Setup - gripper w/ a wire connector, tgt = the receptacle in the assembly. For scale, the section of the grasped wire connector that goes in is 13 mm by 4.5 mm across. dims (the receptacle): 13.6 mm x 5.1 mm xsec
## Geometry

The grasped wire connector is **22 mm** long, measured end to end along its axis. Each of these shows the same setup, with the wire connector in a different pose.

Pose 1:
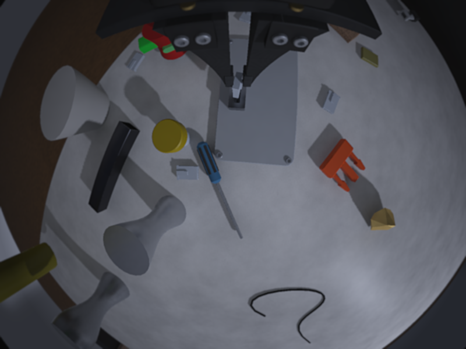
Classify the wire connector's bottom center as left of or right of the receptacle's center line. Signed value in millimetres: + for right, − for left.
0
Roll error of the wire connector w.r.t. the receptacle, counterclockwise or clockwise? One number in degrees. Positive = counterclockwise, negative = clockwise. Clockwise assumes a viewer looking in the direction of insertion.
-8
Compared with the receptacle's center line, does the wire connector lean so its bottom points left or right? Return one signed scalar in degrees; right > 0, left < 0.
-3
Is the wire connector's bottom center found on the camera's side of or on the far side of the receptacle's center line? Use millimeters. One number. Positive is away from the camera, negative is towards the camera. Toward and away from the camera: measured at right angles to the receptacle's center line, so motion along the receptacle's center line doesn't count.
2
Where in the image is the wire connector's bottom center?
(237, 91)

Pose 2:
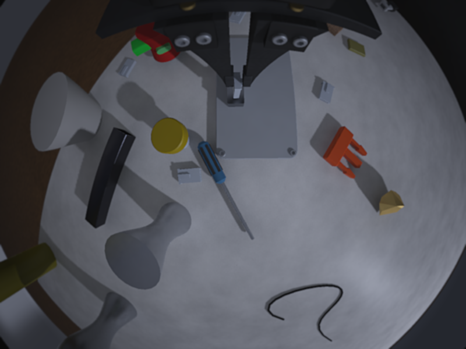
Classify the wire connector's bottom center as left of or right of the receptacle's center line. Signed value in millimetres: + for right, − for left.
0
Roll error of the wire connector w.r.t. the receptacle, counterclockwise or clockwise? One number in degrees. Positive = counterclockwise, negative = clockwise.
3
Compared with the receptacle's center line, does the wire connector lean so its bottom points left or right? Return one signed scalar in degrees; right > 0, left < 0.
-4
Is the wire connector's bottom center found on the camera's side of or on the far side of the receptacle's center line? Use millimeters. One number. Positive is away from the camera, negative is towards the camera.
-2
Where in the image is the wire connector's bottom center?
(235, 91)

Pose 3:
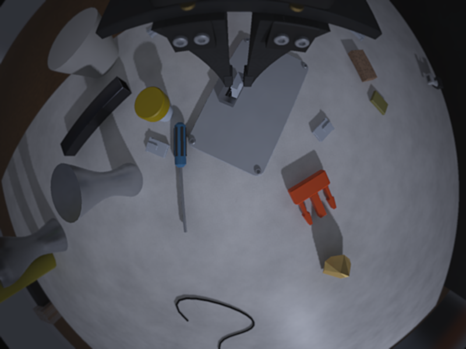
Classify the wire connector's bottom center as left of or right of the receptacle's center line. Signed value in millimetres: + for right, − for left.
5
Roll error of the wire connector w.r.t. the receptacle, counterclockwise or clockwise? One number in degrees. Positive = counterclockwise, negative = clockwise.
2
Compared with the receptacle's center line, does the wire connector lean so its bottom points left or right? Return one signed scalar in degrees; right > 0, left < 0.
0
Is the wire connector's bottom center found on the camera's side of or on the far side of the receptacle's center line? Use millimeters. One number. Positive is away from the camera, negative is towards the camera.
-2
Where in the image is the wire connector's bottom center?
(237, 91)

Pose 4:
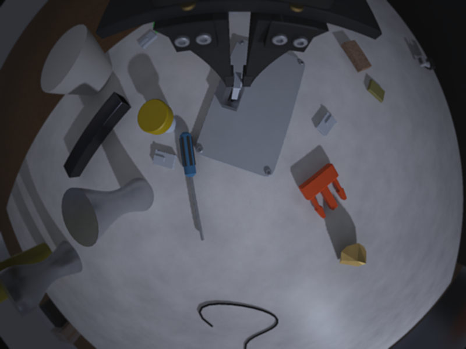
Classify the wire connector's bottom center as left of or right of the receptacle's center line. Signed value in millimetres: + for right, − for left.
2
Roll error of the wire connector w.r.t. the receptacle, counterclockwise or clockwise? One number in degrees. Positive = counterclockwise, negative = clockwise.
15
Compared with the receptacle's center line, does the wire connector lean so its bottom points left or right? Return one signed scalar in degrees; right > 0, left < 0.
-6
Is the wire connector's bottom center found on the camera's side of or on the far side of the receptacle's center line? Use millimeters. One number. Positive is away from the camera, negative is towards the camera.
0
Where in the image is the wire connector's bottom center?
(234, 92)

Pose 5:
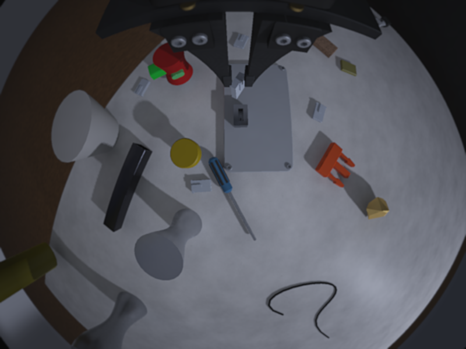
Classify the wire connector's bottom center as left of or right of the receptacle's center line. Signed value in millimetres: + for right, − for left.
-4
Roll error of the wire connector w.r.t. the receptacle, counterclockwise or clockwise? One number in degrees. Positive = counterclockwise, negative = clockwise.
-31
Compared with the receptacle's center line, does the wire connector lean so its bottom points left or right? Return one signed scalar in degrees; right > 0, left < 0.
2
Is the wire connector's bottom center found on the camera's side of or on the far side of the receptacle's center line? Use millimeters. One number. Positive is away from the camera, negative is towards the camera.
9
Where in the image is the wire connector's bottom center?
(238, 92)

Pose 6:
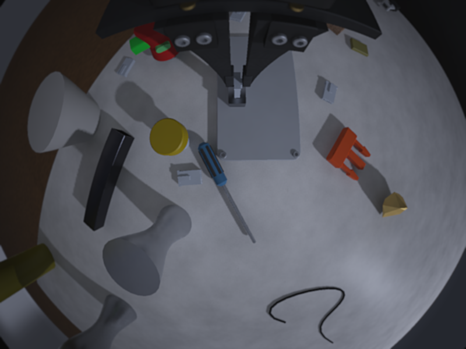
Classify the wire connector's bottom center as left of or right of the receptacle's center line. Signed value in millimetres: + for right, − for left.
0
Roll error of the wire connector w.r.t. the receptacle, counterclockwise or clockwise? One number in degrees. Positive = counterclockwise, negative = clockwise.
0
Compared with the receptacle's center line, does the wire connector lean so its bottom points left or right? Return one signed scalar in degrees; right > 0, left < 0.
0
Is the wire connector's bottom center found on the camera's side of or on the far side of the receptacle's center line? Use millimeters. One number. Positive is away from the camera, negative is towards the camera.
0
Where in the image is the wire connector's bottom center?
(237, 91)

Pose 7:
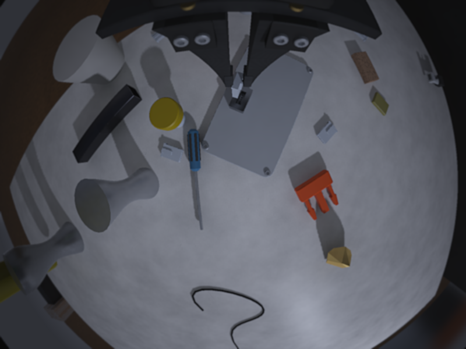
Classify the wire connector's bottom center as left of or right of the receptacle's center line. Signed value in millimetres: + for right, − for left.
-3
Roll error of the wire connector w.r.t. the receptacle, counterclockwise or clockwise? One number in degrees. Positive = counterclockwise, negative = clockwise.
5
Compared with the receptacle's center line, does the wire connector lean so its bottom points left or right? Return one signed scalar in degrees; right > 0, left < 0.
-1
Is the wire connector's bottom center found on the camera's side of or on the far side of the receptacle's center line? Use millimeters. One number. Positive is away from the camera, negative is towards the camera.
2
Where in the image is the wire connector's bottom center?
(237, 91)

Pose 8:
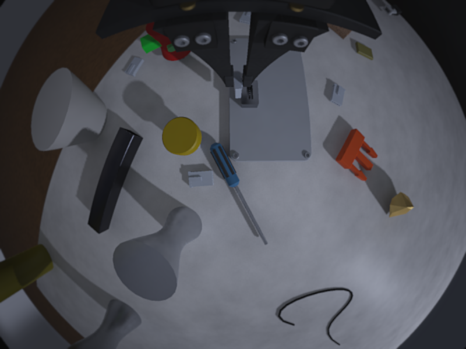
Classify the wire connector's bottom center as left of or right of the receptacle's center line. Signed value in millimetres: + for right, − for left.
-11
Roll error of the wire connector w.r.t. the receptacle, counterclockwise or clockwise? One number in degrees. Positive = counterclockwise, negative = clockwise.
6
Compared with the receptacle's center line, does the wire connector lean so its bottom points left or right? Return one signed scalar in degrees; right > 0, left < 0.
0
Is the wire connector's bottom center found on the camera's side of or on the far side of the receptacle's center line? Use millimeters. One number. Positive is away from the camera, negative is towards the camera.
-1
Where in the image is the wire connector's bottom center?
(237, 91)
